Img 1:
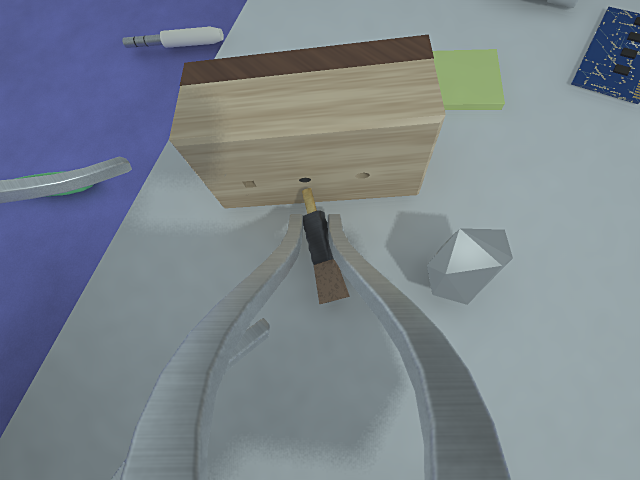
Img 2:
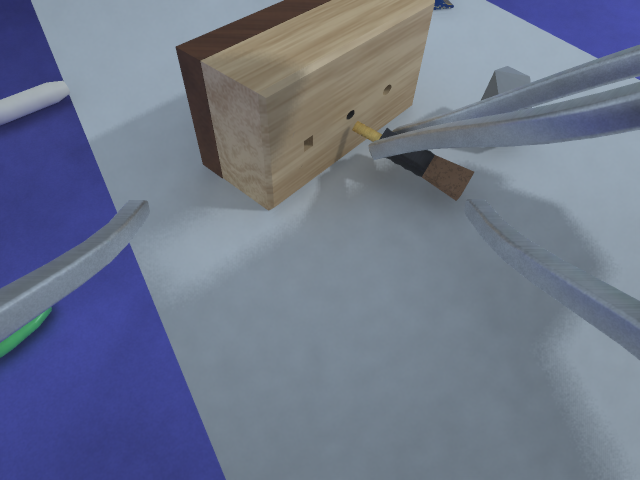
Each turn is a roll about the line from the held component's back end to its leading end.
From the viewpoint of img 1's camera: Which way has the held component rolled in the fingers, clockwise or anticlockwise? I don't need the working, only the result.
Anticlockwise
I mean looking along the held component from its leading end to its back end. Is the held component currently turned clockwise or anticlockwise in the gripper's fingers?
Clockwise
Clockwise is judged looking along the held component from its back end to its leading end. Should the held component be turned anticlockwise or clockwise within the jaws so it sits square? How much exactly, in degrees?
Clockwise, 26°
